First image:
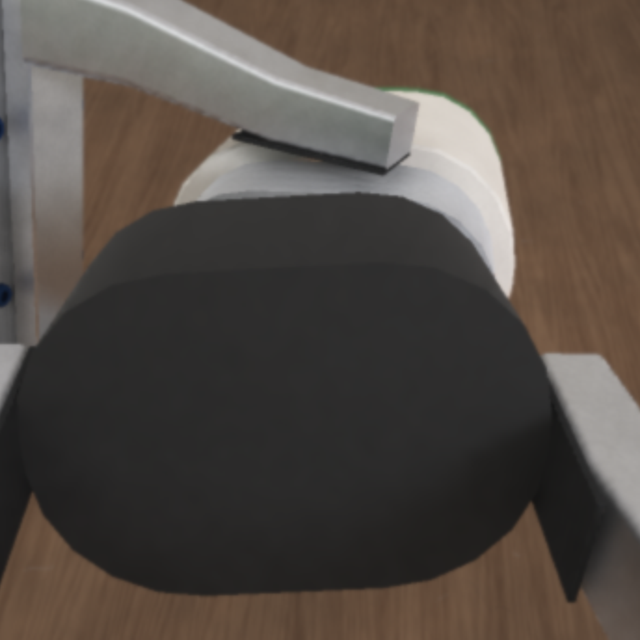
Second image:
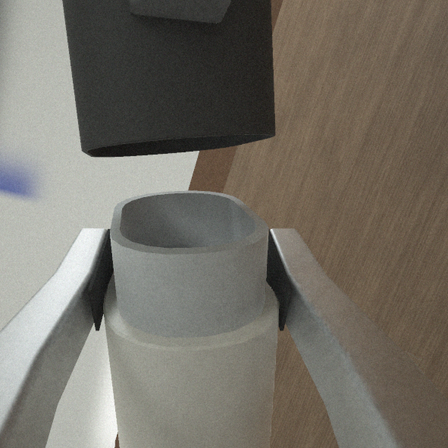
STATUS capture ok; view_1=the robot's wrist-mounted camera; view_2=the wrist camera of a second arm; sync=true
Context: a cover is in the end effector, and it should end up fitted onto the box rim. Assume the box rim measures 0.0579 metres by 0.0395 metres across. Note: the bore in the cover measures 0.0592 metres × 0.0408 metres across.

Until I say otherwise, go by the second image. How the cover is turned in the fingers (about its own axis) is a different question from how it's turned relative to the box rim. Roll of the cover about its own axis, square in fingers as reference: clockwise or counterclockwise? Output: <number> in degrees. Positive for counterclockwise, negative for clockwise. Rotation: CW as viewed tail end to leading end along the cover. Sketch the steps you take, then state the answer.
Across its leading end, its midline runs from (86, 154) to (251, 142)
Square in the fingers, that would run from (87, 155) to (253, 142)
So it's rolled about 5° counterclockwise
=> +5
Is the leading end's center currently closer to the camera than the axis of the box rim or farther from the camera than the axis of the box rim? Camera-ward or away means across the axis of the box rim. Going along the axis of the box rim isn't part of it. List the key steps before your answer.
The second image: leading end at (171, 148), box rim at (183, 213)
The first image: leading end at (285, 339), box rim at (319, 309)
Let g be the gap along the axis, d the offset away from the second image's camera, and s the offset to the right in the second image
s ≈ -2.4 mm
In the second image it looks 16.9 mm out along the axis: 0.96 g + 0.29 d = 16.9
In the first image it looks -3.2 mm across the axis (right is positive): 0.98 d + 0.19 s = -3.2
Solving: g = 18.4 mm, d = -2.8 mm
=> closer
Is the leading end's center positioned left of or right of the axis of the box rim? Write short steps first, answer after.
Leading end at (171, 148), box rim at (183, 213)
Gap along the axis ≈ 18.5 mm
Pushed straight on, it lands at (174, 217)
Its miss has a component of 8.8 px left
Scale that way ≈ 3.59 px/mm
Offset = 8.8 / 3.59 = 2.5 mm
=> left
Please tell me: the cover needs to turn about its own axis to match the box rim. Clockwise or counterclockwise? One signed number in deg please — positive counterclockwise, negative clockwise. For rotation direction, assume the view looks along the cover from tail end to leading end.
-3
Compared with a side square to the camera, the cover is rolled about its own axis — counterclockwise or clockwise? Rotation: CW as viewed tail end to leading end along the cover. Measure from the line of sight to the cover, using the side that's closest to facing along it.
counterclockwise
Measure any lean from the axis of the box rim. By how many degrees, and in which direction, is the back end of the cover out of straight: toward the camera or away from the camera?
9°, away from the camera
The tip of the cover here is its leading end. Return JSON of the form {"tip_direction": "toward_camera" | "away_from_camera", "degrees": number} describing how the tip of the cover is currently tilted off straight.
{"tip_direction": "toward_camera", "degrees": 9}
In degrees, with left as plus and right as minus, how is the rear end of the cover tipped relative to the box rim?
+3°
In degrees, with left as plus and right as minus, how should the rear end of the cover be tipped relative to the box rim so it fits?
-3°
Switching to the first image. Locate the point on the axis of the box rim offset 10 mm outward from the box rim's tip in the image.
(311, 334)
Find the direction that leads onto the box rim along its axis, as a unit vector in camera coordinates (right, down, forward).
[0.17, -0.45, 0.88]
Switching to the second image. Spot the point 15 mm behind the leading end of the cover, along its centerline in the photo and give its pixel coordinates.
(166, 87)
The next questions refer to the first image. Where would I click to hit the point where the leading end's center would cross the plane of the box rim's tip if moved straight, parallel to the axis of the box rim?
(304, 293)
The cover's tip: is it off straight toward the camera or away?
Away, by 5°.
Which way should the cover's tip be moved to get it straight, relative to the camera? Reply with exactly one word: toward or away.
toward
